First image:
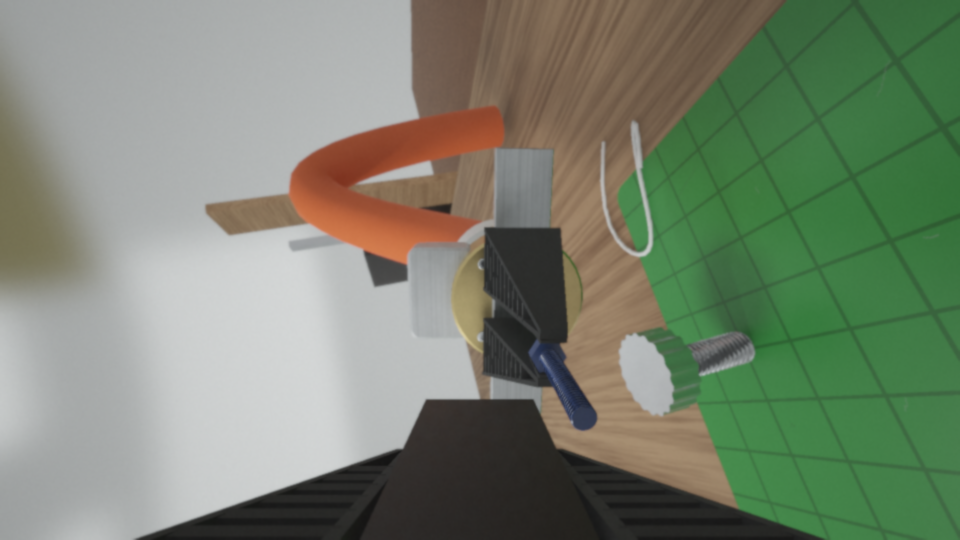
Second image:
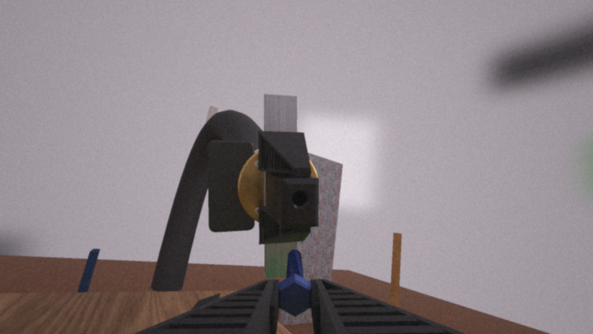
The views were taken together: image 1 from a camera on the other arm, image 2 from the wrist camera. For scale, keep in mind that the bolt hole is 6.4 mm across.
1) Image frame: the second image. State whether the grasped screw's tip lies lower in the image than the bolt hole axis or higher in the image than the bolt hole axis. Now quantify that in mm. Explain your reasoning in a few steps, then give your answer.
Tip at (294, 255), bolt hole at (300, 199)
Gap along the axis ≈ 0.7 mm
Pushed straight in, it lands at (294, 255)
Its miss has a component of 55.2 px down in the image
Scale that way ≈ 2.26 px/mm
Offset = 55.2 / 2.26 = 24.4 mm
Answer: 24.4 mm lower

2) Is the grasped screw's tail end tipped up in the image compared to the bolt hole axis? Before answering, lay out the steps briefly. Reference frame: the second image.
Tip at (294, 255)
30 mm back along its center line: (294, 287)
If it were straight, that would be at (315, 291)
The difference has a component of 5.6 px up in the image
At about 3.12 px/mm, that's 5.6 / 3.12 = 1.8 mm
Its tail end leans asin(1.8 / 30) = 3° that way, so its tip points down in the image
Answer: yes

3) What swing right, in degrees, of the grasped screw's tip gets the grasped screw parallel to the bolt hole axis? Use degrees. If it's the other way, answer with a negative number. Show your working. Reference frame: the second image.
Tip at (294, 255)
30 mm back along its center line: (294, 287)
If it were straight, that would be at (315, 291)
The difference has a component of 20.5 px left
At about 3.11 px/mm, that's 20.5 / 3.11 = 6.6 mm
Its tail end leans asin(6.6 / 30) = 13° that way, so its tip points right
Answer: -13
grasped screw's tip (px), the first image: (584, 419)
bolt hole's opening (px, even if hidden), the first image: (470, 433)
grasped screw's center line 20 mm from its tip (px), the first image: (560, 377)
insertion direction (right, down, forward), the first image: [0.00, 0.00, -1.00]
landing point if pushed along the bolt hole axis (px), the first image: (585, 420)

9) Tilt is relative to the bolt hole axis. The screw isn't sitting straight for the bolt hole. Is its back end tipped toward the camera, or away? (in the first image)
Toward
